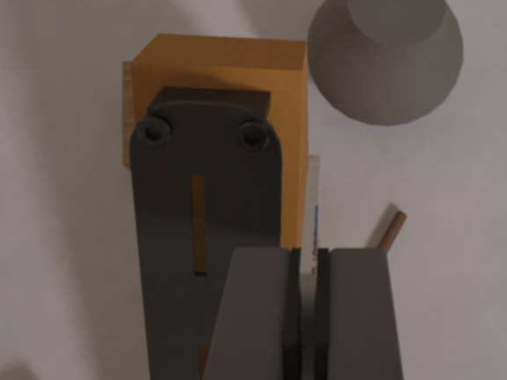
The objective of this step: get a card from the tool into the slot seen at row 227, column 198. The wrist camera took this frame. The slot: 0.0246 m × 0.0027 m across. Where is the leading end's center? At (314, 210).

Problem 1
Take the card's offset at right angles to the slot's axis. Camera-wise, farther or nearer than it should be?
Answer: Nearer
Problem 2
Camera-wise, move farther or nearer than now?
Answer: Farther
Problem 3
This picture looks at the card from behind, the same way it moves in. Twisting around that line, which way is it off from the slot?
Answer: Counterclockwise.
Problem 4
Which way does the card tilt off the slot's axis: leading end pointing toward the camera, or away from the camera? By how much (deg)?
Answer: Toward, 1°
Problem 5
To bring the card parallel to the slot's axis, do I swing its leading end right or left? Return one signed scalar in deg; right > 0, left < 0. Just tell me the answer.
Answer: 0
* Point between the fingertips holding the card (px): (310, 295)
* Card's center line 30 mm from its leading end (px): (308, 331)
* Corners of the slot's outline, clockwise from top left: (189, 174), (203, 174), (207, 276), (194, 276)
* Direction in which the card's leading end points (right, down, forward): [-0.01, -0.39, 0.92]
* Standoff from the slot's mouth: 5.4 mm
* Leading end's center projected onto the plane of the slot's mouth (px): (315, 194)
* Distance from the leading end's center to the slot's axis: 24.9 mm
